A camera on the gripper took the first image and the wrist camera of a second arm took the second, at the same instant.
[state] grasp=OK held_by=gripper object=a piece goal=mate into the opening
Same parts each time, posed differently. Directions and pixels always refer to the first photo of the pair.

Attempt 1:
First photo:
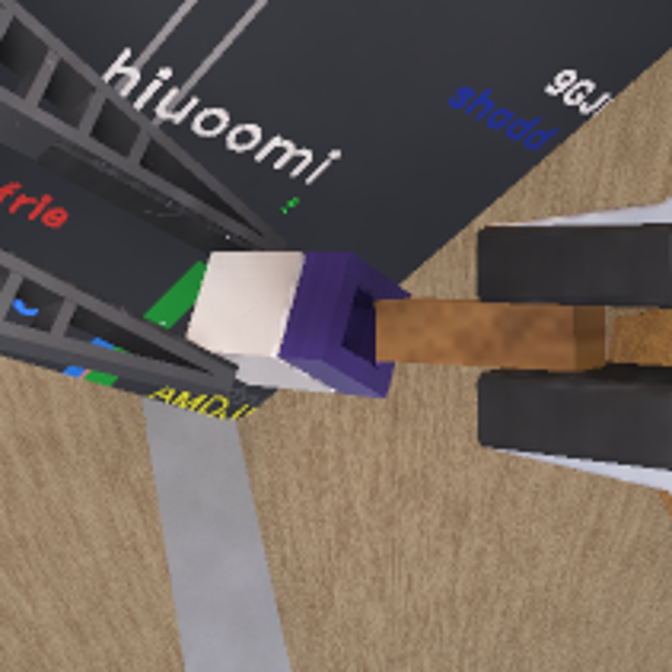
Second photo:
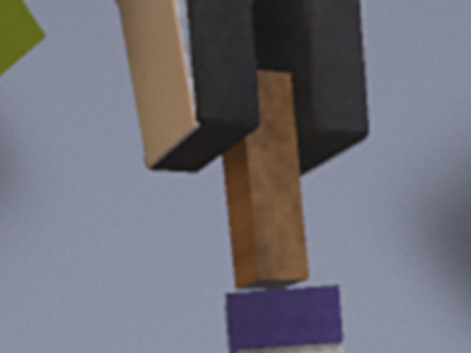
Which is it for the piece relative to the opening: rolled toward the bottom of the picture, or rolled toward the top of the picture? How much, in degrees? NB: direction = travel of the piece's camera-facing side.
Down, 24°

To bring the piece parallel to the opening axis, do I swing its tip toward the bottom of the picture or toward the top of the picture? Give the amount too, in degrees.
Up, 1°

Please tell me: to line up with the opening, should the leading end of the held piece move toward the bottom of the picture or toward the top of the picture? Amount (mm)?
Up, 0.2 mm

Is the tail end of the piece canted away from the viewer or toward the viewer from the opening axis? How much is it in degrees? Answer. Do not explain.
0°
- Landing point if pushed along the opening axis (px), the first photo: (379, 328)
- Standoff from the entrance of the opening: 2.0 mm

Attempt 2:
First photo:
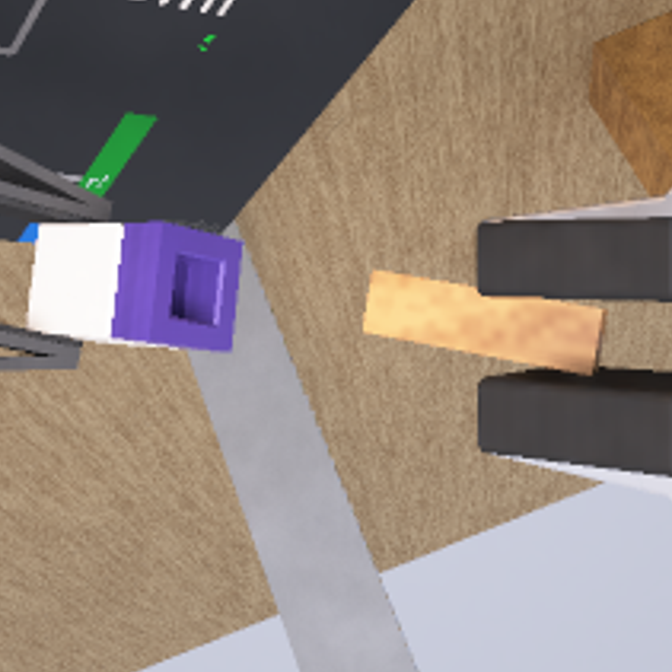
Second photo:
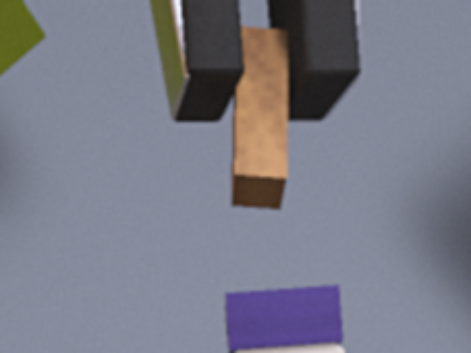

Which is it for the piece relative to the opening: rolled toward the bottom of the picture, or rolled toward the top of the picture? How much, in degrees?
Down, 4°

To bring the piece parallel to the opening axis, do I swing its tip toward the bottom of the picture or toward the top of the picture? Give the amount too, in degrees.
Down, 8°

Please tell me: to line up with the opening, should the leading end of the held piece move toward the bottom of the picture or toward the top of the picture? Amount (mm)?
Up, 0.8 mm

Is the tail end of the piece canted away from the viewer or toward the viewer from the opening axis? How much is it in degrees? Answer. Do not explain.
Away, 21°
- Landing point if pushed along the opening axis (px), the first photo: (270, 297)
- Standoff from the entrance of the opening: 16.4 mm
